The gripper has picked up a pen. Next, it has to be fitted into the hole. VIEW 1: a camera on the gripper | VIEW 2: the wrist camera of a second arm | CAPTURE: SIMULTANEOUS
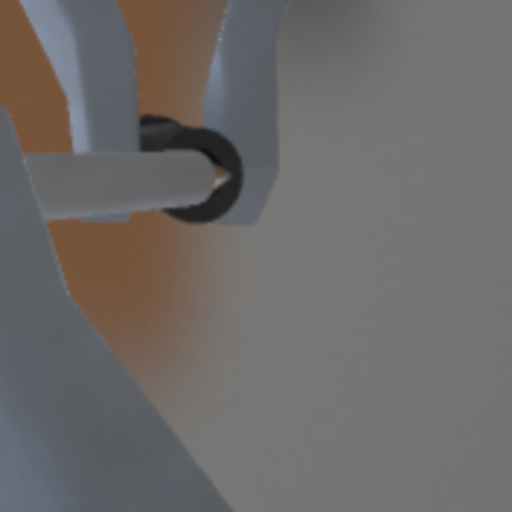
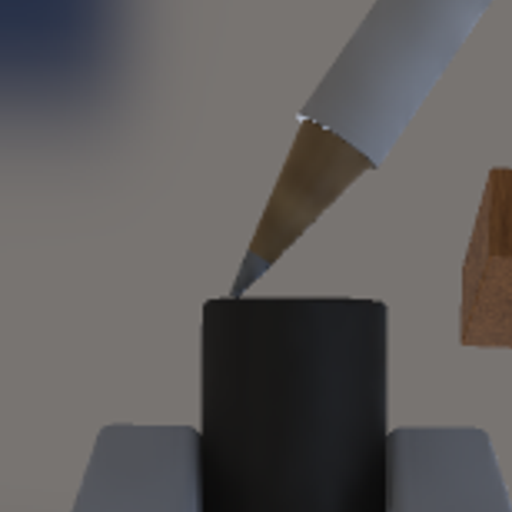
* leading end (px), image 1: [229, 175]
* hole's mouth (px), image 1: [197, 176]
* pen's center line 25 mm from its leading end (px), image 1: [156, 180]
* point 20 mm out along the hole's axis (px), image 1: [223, 184]
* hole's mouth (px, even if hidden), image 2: [295, 301]
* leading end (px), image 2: [233, 296]
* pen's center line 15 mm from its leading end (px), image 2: [345, 130]
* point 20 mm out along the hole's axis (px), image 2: [297, 39]
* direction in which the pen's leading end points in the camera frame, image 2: [-0.56, 0.83, 0.06]
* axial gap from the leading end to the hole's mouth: 0.3 mm
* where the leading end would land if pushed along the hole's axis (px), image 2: [233, 300]
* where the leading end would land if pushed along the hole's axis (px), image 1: [228, 175]

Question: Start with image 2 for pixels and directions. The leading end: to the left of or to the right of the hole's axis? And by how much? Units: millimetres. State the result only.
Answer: 4.6 mm left

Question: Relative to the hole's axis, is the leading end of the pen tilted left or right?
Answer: left

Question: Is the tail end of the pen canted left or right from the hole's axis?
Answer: right

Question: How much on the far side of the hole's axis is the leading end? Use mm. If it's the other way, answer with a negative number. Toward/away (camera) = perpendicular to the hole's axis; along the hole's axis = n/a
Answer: -0.1
